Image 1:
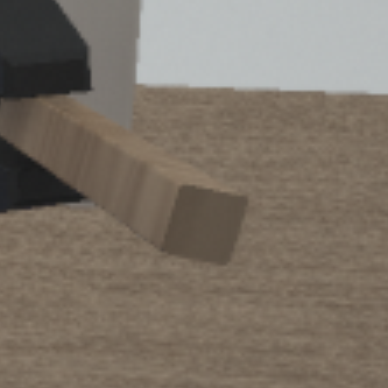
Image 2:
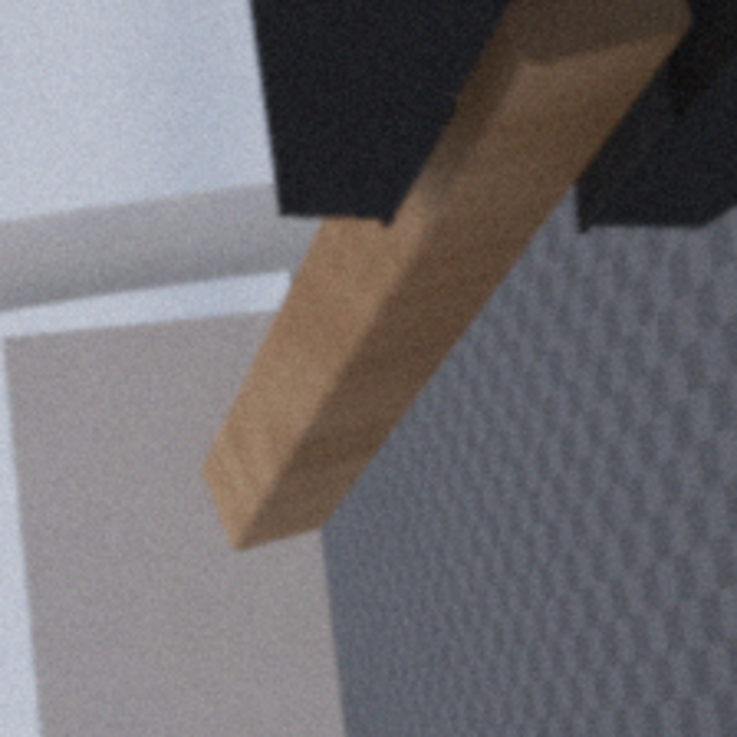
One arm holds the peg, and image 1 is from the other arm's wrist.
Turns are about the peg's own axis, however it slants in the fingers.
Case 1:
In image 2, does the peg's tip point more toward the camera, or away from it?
Away

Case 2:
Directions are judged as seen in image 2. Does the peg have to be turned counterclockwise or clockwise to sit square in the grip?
Clockwise

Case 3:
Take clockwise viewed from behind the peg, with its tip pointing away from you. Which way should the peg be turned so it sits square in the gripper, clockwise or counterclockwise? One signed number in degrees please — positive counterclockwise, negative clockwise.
-18
